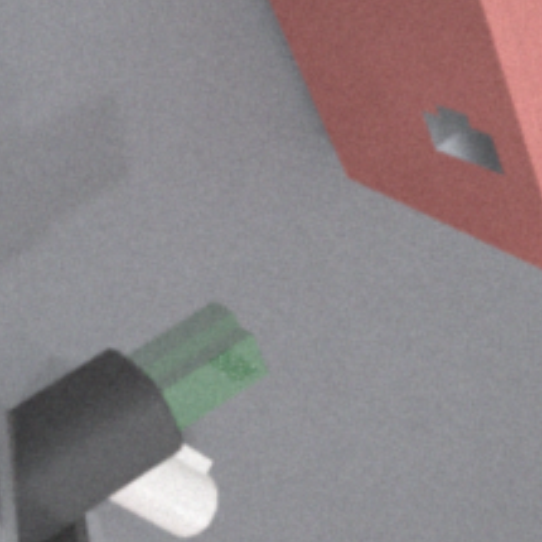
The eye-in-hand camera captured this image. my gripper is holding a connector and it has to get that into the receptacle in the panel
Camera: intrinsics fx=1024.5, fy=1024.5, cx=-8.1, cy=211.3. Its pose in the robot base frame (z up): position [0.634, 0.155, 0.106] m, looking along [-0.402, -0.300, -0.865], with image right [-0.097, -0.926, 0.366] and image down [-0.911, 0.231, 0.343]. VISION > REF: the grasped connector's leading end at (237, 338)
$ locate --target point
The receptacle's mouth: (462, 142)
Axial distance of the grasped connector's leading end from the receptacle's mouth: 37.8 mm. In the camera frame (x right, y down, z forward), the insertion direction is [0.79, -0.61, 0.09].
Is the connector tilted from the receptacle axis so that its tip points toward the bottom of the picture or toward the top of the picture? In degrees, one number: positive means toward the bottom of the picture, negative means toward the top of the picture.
6

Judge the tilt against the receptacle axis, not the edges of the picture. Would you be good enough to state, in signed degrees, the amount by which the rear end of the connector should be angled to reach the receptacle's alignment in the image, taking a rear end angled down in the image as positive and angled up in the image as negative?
+6°

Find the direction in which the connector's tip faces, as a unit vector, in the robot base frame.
[0.29, -0.96, -0.01]

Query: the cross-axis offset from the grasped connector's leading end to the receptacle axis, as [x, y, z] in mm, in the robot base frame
[6.9, 3.4, 6.0]

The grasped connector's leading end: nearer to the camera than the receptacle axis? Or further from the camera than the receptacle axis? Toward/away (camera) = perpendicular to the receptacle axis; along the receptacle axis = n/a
Further

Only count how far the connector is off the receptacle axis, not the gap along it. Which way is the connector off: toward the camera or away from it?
Away from the camera, 9.6 mm.

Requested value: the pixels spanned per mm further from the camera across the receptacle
3.7

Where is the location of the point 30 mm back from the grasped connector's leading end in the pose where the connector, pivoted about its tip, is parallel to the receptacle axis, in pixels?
(66, 476)

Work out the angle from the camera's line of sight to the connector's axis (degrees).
72°

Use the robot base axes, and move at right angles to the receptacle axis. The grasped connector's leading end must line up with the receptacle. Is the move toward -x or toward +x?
+x

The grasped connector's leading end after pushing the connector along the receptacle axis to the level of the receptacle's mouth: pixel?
(444, 171)

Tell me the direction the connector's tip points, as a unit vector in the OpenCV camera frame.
[0.85, -0.49, 0.18]

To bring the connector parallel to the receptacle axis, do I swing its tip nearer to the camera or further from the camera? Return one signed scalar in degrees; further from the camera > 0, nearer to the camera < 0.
-7

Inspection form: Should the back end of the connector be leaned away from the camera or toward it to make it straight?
The back end should be leaned 7° away from the camera.

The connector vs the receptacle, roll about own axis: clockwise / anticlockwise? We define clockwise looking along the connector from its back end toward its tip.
Anticlockwise

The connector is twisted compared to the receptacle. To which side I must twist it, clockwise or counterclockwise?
Clockwise
